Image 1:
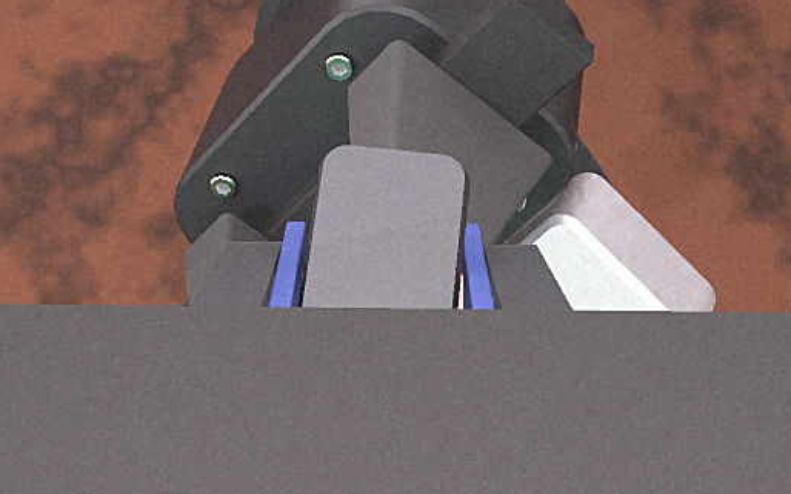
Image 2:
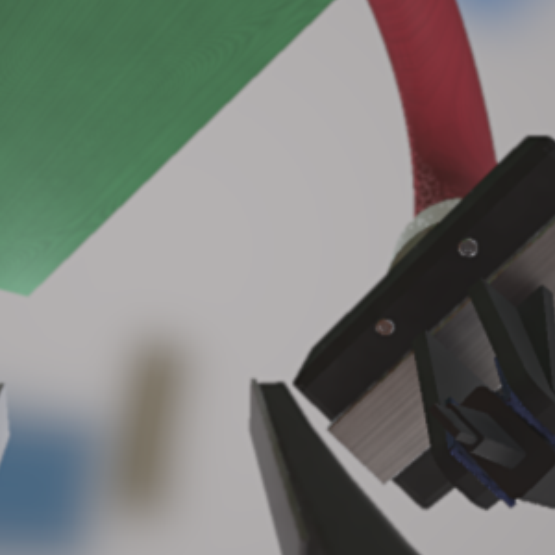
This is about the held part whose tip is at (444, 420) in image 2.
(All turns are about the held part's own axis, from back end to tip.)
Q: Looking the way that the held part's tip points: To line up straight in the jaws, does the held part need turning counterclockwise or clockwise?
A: Counterclockwise

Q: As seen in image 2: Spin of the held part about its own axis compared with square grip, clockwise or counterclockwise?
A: Counterclockwise

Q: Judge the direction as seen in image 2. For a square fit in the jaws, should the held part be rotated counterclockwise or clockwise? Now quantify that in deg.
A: Clockwise, 6°
